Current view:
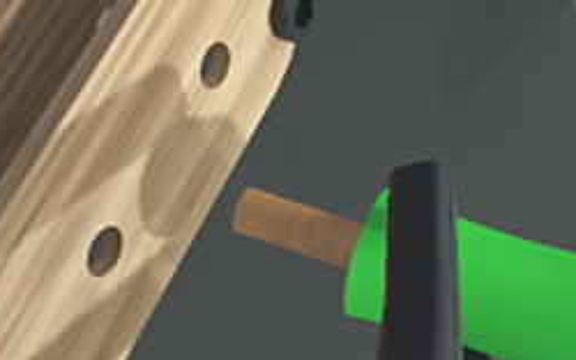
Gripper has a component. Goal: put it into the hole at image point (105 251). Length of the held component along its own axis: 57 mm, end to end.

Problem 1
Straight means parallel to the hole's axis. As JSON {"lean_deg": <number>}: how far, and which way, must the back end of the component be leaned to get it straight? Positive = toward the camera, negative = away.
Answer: {"lean_deg": 14}
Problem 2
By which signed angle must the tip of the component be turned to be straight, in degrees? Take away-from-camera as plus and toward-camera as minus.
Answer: +14°
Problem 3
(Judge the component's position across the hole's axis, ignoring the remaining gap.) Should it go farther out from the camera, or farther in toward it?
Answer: Farther in toward the camera, 5.3 mm.
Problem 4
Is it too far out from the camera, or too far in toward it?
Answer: Too far out from the camera, 5.3 mm.
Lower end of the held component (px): (242, 209)
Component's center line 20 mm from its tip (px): (447, 277)
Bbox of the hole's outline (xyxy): [86, 225, 123, 276]
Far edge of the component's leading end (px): (249, 212)
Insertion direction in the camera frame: [-0.88, -0.21, 0.43]
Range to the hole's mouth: 12.3 cm
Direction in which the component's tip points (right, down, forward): [-0.94, -0.27, 0.20]
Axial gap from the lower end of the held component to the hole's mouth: 8.8 mm
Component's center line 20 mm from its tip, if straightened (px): (432, 271)
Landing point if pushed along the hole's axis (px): (167, 184)
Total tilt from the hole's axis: 14 deg
